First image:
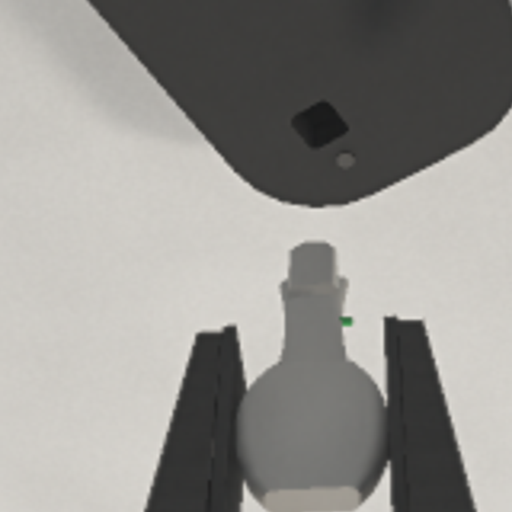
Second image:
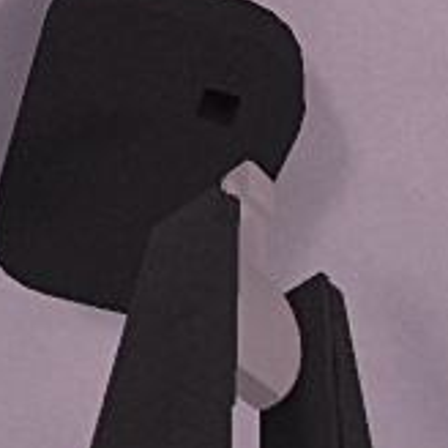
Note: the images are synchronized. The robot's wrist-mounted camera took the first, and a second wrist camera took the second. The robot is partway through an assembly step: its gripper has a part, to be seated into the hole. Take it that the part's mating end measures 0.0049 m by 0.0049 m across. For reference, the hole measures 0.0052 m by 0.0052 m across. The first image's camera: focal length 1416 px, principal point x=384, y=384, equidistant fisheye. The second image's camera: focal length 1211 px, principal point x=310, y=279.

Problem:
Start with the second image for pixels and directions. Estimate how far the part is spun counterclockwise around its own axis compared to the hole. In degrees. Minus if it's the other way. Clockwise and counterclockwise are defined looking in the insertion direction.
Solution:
-29
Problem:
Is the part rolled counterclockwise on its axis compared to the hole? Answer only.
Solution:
no
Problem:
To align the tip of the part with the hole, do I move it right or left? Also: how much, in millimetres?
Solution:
left, 4.0 mm
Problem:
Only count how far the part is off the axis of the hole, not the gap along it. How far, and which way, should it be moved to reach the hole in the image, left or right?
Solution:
4.0 mm left
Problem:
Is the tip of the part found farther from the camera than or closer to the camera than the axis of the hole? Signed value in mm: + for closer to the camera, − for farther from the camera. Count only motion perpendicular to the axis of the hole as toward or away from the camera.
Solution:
2.7
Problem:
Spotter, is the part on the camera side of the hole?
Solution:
Yes
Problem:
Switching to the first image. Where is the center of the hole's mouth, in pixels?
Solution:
x=319, y=125
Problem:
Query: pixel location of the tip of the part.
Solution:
x=314, y=252
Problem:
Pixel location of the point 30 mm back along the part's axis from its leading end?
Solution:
x=312, y=464
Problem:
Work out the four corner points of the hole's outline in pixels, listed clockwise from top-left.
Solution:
x=286, y=119, x=326, y=98, x=351, y=131, x=312, y=151
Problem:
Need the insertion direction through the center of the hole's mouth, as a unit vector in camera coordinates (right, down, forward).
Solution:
[-0.03, -0.70, 0.72]
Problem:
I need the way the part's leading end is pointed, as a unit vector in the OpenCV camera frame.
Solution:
[-0.03, -0.70, 0.72]
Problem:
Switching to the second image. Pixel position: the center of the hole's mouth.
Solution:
x=218, y=107
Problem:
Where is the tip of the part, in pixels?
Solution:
x=247, y=172
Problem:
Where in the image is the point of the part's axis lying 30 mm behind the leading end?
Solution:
x=245, y=354
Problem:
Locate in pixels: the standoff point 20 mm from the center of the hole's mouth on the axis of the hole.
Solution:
x=214, y=205
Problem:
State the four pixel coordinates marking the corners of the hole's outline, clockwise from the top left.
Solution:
x=205, y=86, x=243, y=97, x=230, y=127, x=193, y=116
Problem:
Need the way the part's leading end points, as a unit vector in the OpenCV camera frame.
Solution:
[-0.03, -0.70, 0.72]
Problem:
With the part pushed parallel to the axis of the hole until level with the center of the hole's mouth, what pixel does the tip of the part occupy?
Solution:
x=248, y=91
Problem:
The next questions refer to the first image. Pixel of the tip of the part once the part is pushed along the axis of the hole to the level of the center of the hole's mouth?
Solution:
x=316, y=160
